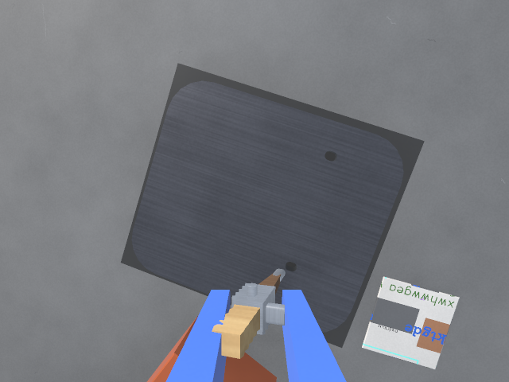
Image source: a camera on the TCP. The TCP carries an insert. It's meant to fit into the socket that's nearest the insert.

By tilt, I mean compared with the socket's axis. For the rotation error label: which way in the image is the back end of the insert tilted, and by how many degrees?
Left, 10°
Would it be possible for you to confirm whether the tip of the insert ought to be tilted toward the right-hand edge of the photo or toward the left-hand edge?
It ought to be tilted toward the left-hand edge.
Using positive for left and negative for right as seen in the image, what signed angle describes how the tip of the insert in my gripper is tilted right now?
-10°
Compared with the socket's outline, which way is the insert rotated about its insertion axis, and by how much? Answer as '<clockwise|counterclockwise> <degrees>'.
counterclockwise 18
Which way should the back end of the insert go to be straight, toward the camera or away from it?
Away from the camera, by 2°.
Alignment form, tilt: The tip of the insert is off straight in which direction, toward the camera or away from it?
The tip is off straight by 2° away from the camera.
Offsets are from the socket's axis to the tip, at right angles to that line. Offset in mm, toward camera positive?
-3 mm
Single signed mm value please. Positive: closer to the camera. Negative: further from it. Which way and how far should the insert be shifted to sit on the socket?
3
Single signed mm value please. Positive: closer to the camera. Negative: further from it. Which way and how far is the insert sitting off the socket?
-3
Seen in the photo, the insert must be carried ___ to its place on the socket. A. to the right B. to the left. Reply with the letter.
A
